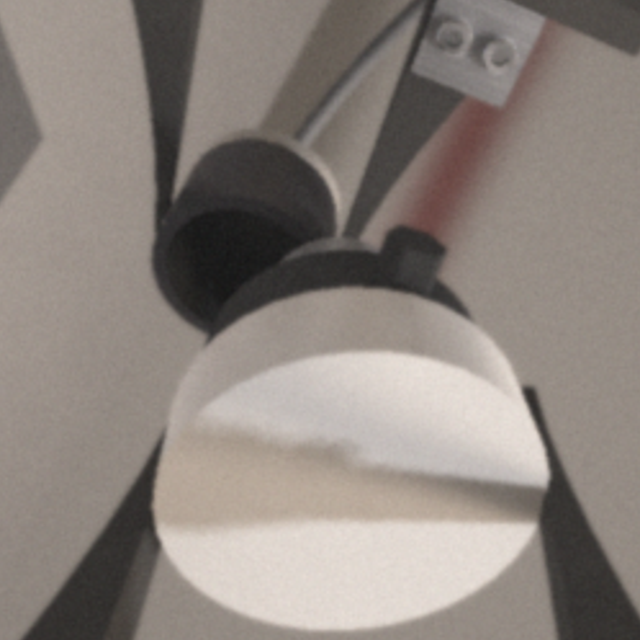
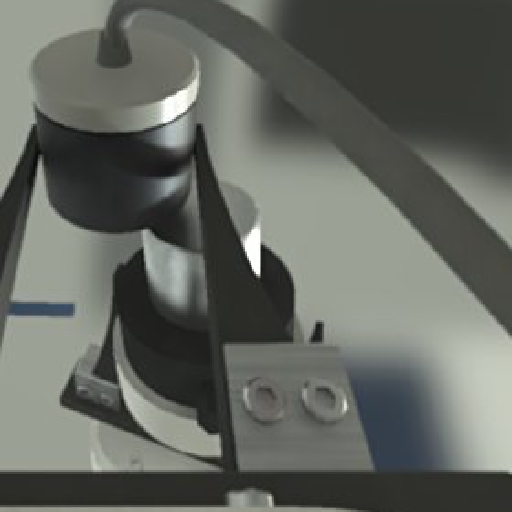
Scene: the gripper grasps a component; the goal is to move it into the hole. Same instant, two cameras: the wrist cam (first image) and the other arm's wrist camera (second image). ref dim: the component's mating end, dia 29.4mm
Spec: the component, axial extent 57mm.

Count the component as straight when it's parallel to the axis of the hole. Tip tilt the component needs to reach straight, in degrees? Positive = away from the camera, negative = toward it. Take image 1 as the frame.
-6°

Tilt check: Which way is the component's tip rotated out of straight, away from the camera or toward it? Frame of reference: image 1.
The tip is rotated 6° away from the camera.

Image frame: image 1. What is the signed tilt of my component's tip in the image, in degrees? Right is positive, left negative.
-6°

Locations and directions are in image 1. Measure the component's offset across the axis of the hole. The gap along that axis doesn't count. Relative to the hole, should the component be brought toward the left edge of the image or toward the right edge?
It should be brought toward the left edge.
